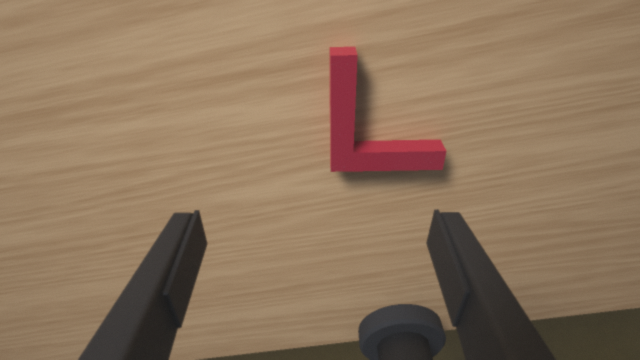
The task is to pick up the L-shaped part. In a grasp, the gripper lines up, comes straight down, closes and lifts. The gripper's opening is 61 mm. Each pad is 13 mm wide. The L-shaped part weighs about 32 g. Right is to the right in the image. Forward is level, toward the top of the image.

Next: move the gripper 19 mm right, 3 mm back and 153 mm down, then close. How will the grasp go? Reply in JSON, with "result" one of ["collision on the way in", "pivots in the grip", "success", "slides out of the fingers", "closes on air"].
{"result": "success"}

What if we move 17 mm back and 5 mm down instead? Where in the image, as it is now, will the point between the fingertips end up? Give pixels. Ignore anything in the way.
[317, 255]

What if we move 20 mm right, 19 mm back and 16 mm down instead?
[375, 234]

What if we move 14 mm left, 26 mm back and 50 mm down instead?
[282, 189]

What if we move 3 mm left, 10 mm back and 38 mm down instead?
[307, 172]

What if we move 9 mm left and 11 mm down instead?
[285, 199]

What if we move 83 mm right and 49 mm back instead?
[557, 327]

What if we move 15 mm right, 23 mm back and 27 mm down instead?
[359, 220]

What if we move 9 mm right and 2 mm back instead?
[348, 231]
